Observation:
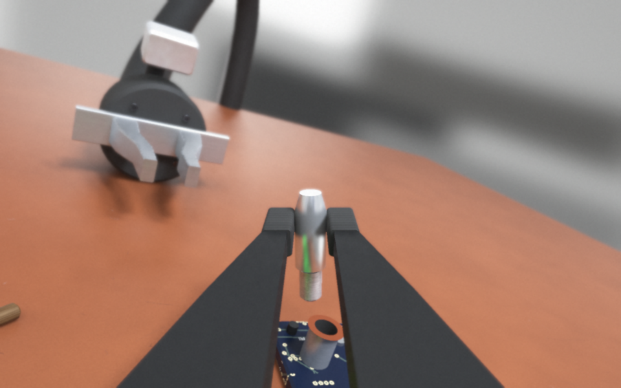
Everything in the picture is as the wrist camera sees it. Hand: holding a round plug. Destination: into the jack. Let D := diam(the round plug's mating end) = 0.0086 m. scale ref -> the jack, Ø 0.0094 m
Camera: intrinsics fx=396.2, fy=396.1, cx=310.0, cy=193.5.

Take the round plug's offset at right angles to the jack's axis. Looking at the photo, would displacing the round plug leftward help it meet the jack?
No
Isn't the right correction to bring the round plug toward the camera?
Yes
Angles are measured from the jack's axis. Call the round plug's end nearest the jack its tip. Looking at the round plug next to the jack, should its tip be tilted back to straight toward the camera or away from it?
Its tip should be tilted back toward the camera.
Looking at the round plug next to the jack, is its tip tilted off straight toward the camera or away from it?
Its tip is tilted off away from the camera.
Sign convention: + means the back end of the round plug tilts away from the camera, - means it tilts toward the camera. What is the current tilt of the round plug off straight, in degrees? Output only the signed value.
-4
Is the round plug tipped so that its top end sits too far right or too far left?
left
